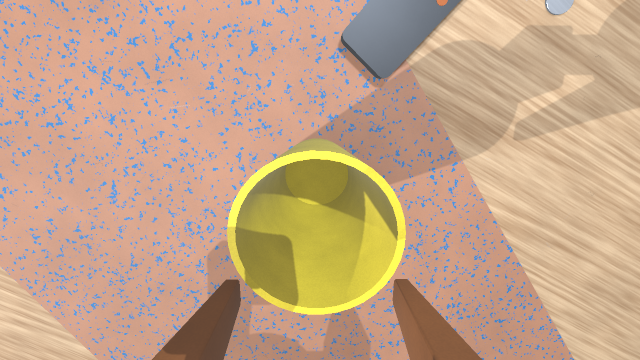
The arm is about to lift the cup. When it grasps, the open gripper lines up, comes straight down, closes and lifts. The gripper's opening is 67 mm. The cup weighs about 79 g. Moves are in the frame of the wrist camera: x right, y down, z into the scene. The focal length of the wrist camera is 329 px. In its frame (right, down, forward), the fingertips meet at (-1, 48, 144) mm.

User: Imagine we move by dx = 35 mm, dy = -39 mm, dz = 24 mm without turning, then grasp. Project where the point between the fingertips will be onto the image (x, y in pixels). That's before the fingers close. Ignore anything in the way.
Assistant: (386, 199)

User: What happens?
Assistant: It's held firmly, and lifts cleanly.
